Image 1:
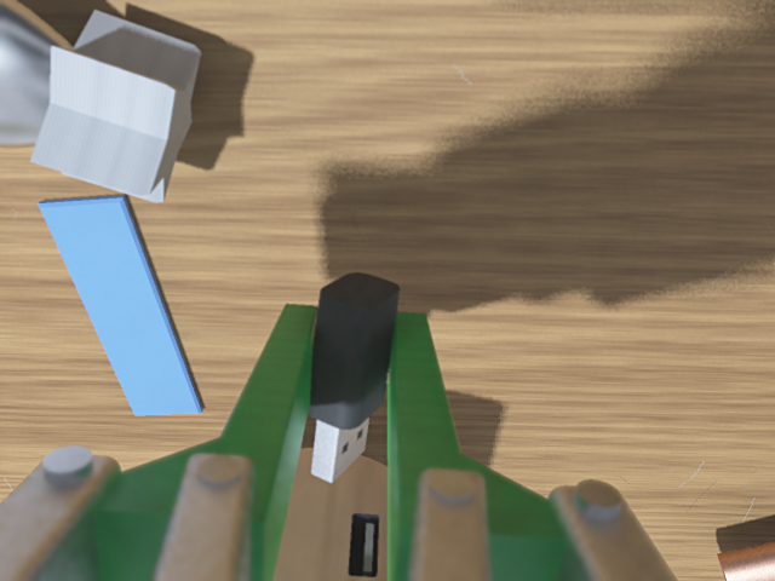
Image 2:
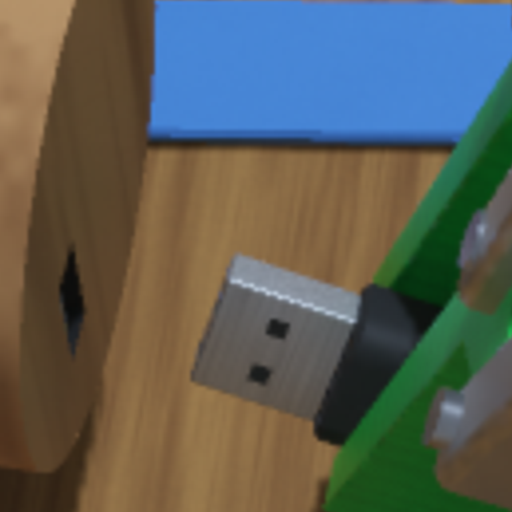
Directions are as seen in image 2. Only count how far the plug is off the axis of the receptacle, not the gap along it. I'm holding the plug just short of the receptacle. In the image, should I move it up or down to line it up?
down

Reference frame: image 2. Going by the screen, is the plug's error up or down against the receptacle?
The error is up on the screen.

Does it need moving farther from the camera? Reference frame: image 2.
No.

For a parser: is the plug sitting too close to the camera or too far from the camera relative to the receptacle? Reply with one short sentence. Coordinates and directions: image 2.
It is too far from the camera.

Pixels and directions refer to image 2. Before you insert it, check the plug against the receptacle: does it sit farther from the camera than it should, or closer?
Farther

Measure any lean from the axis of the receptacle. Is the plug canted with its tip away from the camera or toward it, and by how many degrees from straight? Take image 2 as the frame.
Tip toward the camera, 11°

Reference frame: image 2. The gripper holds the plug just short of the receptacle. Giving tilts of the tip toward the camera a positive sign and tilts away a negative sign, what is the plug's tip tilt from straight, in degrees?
+11°

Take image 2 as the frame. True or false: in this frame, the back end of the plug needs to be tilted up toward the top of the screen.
True

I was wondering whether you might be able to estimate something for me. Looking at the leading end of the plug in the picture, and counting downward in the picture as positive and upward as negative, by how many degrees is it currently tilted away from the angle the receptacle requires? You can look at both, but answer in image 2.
-9°
